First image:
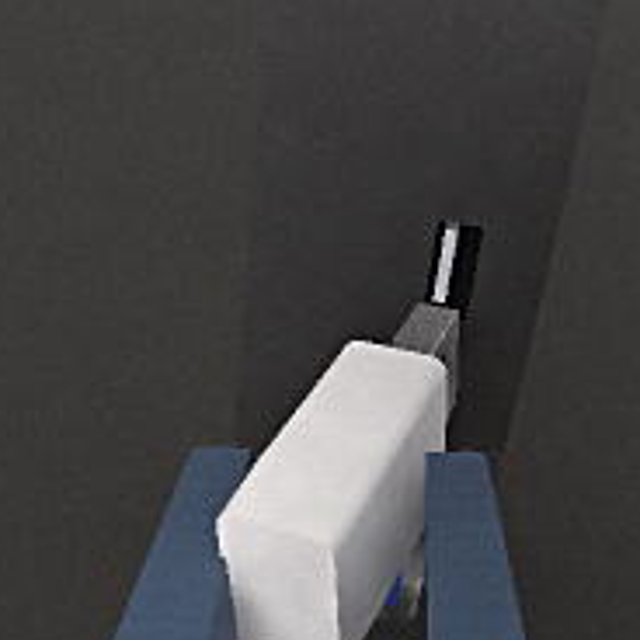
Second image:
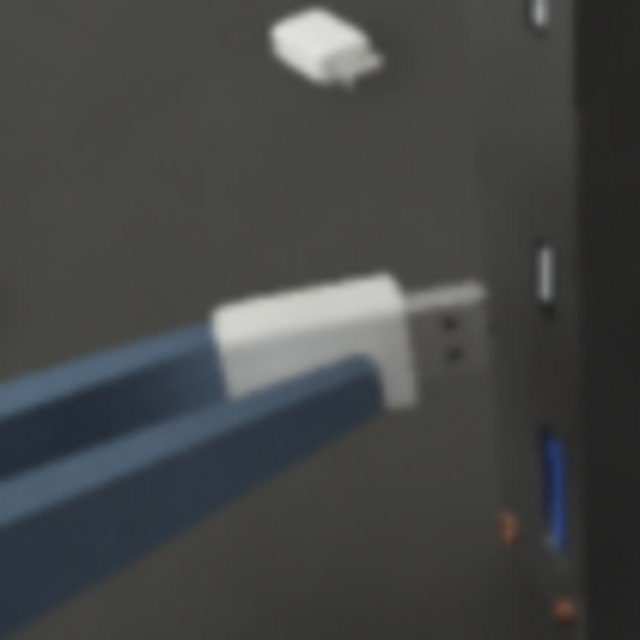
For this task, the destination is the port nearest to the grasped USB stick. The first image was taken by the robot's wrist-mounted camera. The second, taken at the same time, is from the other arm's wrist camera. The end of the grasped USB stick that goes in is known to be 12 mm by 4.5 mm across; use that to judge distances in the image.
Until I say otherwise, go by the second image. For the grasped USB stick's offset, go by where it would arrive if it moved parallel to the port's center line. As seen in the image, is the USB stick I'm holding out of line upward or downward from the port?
downward
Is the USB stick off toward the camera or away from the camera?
away from the camera
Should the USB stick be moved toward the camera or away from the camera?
toward the camera
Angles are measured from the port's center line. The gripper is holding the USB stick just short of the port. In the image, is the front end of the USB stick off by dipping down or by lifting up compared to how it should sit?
down
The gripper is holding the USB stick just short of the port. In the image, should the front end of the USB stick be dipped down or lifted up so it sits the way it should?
up
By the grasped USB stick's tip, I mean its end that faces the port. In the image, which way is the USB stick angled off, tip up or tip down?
Tip down
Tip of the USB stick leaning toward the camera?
Yes
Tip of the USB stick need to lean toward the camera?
No
